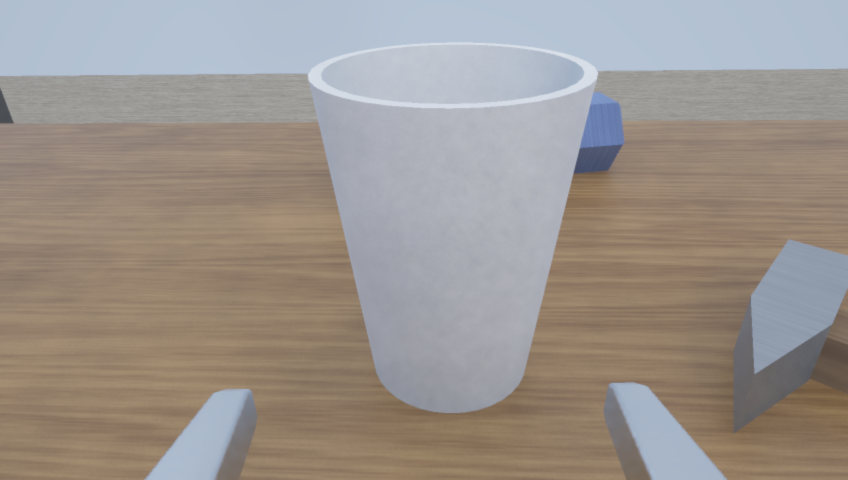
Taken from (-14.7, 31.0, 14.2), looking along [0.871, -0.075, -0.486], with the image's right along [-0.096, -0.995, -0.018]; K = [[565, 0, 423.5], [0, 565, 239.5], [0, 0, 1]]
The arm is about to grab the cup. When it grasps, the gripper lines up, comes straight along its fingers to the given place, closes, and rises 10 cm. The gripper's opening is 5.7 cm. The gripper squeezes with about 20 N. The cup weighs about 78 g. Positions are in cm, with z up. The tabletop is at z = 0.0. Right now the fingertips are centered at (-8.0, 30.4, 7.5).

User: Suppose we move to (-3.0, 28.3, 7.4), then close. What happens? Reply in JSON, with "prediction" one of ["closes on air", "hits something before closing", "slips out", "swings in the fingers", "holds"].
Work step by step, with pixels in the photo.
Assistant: Open fingertips: (376, 246) and (611, 242)
Their height above the table: 7.4 cm
Way in: clear.
Between the pads: nothing. They close 0.8 cm short of it.
Answer: {"prediction": "closes on air"}

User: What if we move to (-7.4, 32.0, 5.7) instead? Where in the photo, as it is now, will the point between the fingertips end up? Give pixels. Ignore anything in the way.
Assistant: (340, 453)

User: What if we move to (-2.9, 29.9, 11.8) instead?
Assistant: (424, 64)

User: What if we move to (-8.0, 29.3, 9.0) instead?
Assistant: (500, 322)
